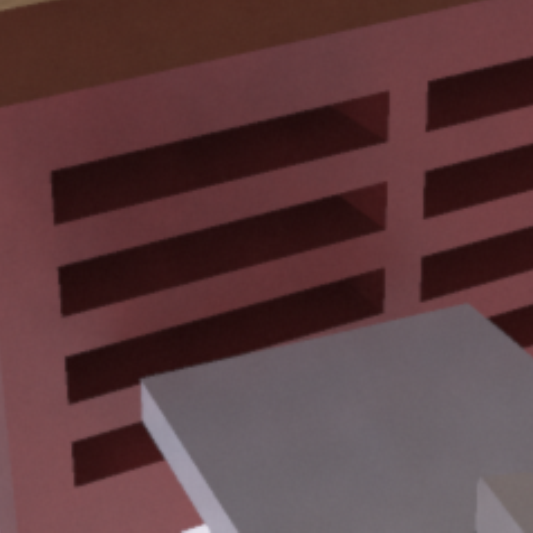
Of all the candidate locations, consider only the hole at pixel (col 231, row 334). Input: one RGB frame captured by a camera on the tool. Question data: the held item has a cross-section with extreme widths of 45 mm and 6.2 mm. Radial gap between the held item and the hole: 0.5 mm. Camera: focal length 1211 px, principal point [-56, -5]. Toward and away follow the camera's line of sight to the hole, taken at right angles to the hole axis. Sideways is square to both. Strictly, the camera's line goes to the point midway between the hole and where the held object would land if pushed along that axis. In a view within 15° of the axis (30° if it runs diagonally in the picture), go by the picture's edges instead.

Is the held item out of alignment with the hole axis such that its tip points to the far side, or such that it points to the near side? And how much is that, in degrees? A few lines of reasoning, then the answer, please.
Tip at [307, 359]
20 mm back along its center line: [396, 460]
If it were straight, that would be at [408, 459]
The difference has a component of 7.6 px to the near side
At about 6.17 px/mm, that's 7.6 / 6.17 = 1.2 mm
Its rear end leans asin(1.2 / 20) = 3° that way, so its tip points to the far side
So: 3° to the far side
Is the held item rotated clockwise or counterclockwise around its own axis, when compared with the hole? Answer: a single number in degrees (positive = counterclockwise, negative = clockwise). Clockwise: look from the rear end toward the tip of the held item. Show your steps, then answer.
Across its tip, its midline runs from [140, 399] to [466, 322]
Matched to the hole, that would run from [140, 399] to [466, 322]
So it's rolled about 0°
So: 0
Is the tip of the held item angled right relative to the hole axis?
yes
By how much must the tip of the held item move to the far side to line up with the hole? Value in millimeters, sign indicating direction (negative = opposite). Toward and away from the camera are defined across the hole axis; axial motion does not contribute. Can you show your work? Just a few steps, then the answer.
Tip at [307, 359], hole at [231, 334]
Gap along the axis ≈ 5.7 mm
Pushed straight in, it lands at [283, 335]
Its miss has a component of 37.3 px to the far side
Scale that way ≈ 5.79 px/mm
Offset = 37.3 / 5.79 = 6.4 mm
So: -6.4
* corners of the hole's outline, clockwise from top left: [64, 356], [385, 266], [384, 313], [68, 405]
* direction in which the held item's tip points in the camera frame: [-0.22, -0.28, 0.93]
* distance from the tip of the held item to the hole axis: 8.0 mm
